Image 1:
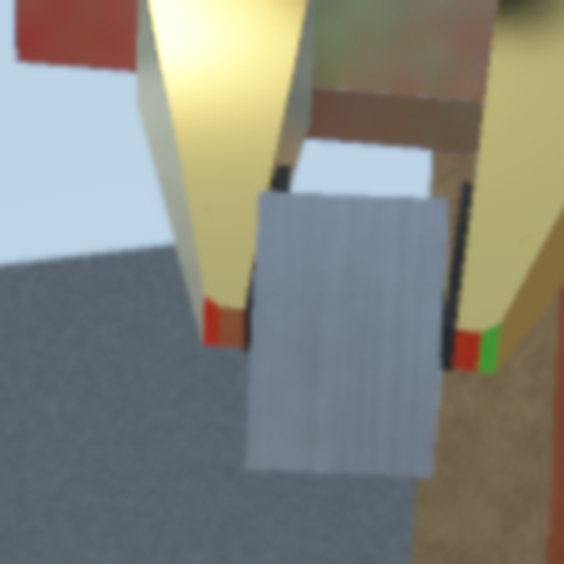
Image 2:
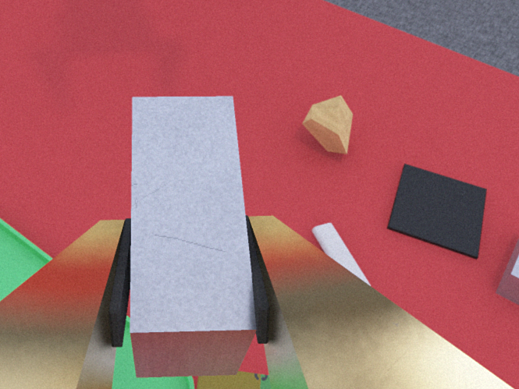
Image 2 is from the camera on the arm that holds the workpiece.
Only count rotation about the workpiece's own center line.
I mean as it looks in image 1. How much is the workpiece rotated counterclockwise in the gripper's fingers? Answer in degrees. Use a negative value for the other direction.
3
